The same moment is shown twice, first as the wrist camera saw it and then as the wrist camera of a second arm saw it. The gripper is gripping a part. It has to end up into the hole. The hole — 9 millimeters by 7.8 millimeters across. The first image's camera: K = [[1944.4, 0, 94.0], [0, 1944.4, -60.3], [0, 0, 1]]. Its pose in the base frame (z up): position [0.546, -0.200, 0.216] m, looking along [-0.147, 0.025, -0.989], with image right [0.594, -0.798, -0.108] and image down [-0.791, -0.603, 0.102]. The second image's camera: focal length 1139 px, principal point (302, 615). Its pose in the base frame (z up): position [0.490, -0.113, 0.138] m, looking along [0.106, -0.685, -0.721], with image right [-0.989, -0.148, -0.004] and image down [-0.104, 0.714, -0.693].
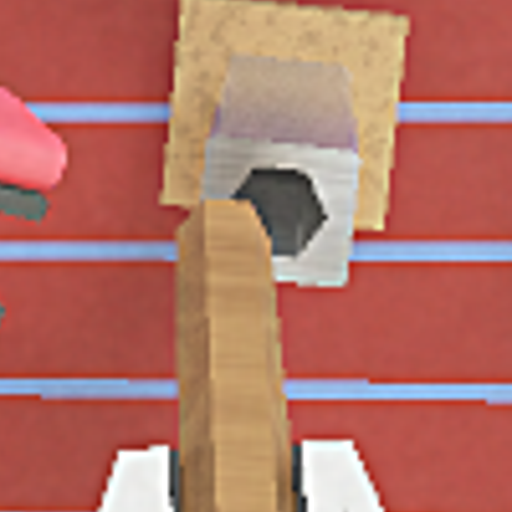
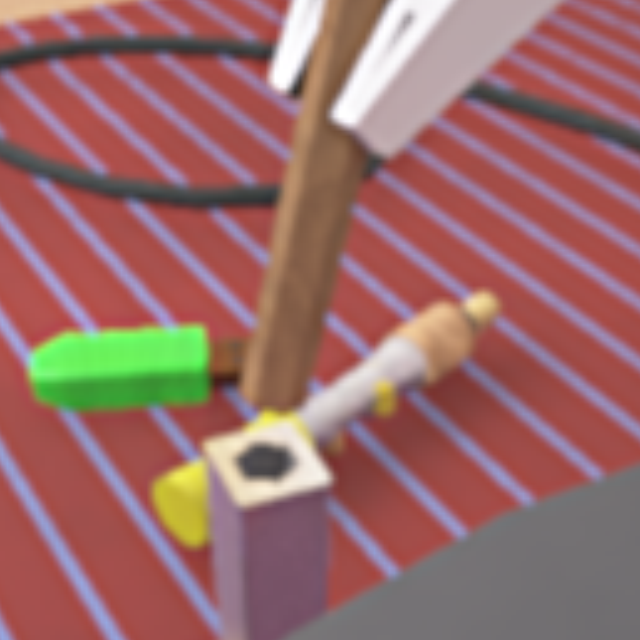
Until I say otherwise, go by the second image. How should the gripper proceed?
Swing the part's rear end 14° to the left and 12° toward the viewer, pivoting on its tip. Shift the part 0.9 mm to the left and 4.2 mm away from the viewer. Then slide it straight in.
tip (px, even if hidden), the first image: (222, 233)
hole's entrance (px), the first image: (276, 211)
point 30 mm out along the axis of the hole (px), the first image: (270, 312)
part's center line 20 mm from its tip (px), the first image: (231, 380)
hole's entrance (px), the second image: (266, 461)
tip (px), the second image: (272, 403)
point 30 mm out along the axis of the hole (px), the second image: (258, 236)
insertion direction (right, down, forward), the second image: [0.00, 0.69, 0.72]
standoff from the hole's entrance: 11.7 mm
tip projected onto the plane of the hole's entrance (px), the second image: (274, 483)
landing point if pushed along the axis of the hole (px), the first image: (228, 199)
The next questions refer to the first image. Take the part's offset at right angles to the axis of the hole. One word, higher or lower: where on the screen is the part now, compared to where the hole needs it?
higher
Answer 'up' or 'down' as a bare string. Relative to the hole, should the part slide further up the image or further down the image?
down
